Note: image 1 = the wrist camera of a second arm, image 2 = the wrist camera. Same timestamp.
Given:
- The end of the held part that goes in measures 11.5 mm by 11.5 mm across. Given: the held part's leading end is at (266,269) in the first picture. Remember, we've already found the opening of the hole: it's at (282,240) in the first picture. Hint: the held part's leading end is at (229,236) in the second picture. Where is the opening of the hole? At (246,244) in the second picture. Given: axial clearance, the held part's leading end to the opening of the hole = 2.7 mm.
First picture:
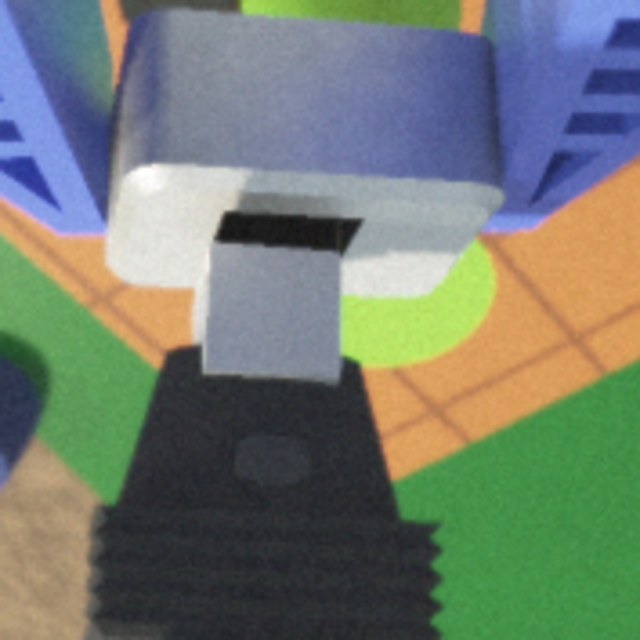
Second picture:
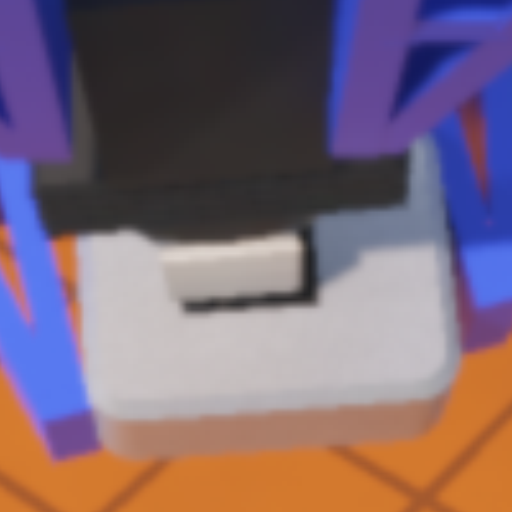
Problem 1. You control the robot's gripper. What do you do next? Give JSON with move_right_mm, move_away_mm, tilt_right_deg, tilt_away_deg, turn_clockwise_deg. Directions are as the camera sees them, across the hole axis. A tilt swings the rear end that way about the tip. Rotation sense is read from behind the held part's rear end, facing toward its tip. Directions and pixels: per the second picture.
{"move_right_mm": 1.5, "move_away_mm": 0.2, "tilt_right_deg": 2, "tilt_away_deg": 0, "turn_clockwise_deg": 1}
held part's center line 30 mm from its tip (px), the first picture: (257,606)
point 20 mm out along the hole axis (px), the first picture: (286,459)
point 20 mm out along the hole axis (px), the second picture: (247,163)
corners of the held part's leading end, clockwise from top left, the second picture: (163,184), (284,173), (296,288), (172,300)
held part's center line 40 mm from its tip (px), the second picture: (208,53)
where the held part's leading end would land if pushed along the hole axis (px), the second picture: (229,246)
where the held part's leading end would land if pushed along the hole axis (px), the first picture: (265,240)
